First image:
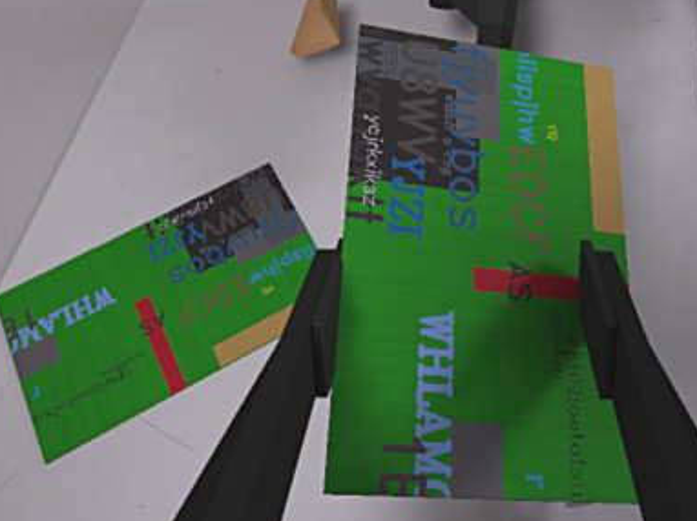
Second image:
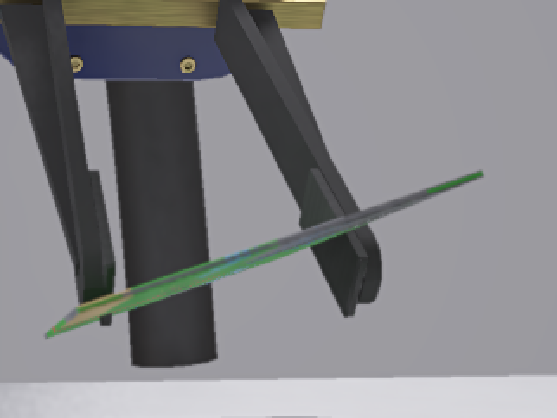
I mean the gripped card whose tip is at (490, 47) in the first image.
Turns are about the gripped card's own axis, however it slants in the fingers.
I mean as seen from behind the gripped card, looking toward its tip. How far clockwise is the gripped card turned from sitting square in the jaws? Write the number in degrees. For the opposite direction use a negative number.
17

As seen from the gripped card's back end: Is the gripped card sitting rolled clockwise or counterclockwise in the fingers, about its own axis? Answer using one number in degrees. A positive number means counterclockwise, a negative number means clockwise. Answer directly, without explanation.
-17

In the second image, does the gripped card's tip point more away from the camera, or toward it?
toward

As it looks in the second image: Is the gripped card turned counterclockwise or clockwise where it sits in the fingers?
counterclockwise

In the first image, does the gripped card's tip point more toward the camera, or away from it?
away
